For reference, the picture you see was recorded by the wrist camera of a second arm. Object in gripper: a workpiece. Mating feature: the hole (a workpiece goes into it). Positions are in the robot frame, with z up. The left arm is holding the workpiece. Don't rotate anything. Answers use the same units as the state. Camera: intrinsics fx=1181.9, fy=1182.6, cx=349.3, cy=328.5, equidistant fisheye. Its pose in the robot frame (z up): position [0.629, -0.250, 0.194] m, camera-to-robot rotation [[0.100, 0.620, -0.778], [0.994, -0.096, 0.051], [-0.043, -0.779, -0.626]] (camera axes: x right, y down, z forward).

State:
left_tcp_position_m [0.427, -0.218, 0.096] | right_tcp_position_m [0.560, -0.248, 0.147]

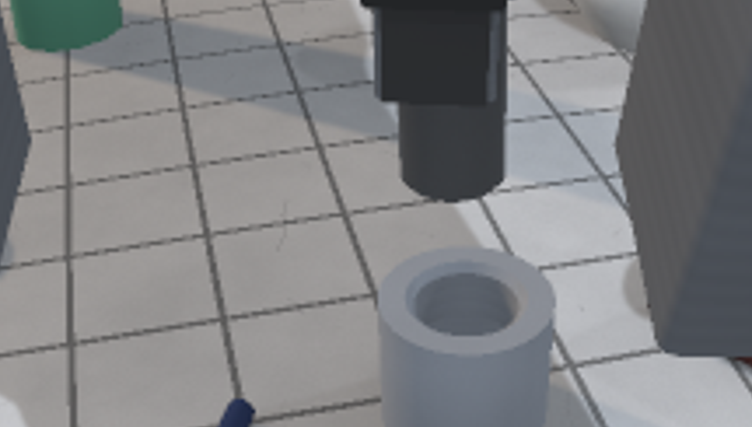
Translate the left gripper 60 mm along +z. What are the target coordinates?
[0.427, -0.218, 0.156]
